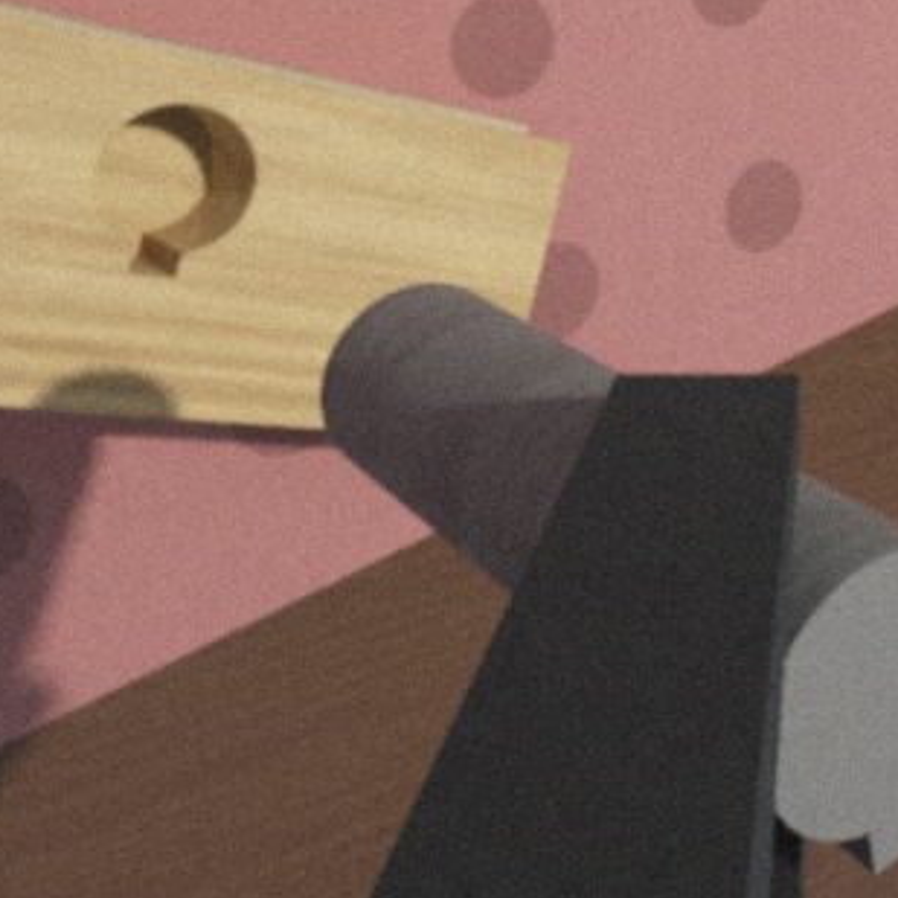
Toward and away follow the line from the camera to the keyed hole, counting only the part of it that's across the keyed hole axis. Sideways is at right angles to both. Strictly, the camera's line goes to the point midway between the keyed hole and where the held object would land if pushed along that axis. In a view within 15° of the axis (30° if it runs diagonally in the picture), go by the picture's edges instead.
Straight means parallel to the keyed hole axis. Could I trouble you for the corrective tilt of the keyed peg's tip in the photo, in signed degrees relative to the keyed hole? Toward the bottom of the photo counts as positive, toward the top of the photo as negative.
+3°
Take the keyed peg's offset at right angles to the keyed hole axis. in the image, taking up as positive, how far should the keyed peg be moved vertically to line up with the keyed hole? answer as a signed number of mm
+9.8 mm
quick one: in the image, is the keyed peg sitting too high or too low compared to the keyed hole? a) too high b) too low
b
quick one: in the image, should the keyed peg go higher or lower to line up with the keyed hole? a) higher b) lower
a
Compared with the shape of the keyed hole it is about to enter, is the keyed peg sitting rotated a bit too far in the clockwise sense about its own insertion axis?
No
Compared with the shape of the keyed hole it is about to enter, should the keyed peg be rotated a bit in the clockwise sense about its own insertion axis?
Yes
